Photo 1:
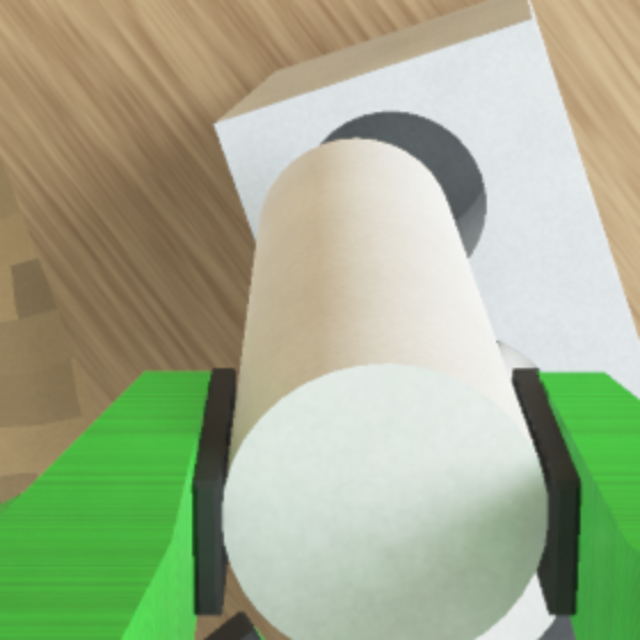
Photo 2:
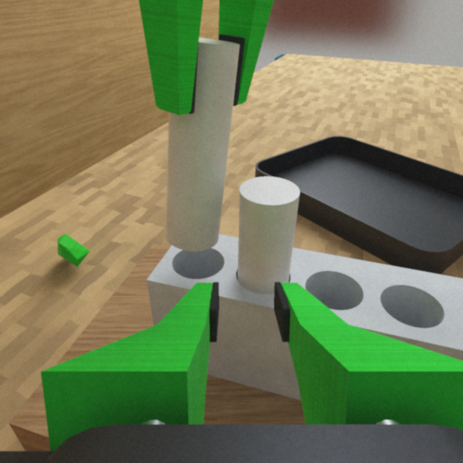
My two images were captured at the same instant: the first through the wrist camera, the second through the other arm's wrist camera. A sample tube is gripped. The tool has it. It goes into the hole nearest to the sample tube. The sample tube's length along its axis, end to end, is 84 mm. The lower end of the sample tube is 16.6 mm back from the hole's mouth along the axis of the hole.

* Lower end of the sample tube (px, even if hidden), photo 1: (354, 231)
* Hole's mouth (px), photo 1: (391, 204)
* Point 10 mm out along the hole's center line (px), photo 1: (386, 219)
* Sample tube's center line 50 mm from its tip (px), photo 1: (368, 364)
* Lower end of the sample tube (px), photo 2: (192, 238)
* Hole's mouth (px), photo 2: (198, 261)
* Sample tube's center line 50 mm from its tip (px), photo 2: (199, 133)
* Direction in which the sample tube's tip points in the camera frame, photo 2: [-0.11, 0.86, 0.50]
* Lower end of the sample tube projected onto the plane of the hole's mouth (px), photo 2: (193, 265)
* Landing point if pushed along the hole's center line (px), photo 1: (365, 204)
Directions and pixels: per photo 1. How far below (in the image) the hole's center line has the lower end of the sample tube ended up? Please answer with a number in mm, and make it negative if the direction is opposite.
0
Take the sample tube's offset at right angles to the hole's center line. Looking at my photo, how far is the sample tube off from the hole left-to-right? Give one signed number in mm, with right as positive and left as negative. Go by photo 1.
-4 mm
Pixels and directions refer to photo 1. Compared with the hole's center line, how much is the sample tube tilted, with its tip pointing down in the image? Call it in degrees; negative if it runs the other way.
-2
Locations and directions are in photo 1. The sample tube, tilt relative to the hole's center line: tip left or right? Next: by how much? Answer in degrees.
Left, 7°
